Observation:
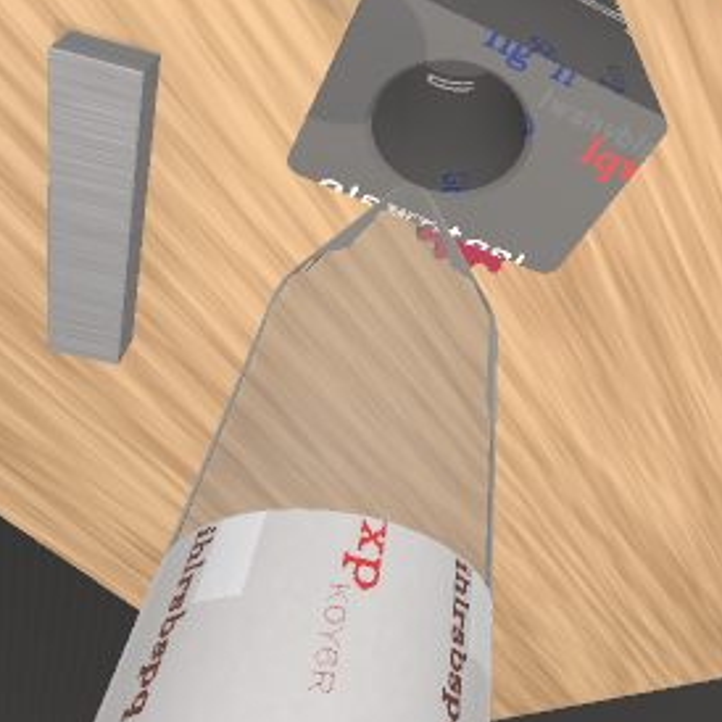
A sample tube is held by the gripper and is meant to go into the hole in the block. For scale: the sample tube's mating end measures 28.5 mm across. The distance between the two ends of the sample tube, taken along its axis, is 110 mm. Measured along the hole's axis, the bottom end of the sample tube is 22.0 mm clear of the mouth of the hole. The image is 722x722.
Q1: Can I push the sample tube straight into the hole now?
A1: Not yet. Shift the sample tube 4.9 mm right and 0.9 mm farther from the camera. Then slide it straight in.
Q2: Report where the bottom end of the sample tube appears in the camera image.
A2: [410, 202]
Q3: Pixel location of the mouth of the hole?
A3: [449, 134]
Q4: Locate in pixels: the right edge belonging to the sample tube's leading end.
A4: [432, 205]
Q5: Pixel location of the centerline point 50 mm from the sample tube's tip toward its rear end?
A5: [338, 547]
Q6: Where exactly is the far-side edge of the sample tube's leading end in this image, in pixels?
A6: [408, 220]
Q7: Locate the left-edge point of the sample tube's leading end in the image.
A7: [387, 199]
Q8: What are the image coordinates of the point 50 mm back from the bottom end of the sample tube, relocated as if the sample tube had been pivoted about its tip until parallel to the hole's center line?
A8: [349, 552]
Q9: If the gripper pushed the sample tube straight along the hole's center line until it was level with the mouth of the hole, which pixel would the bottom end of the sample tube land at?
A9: [423, 126]
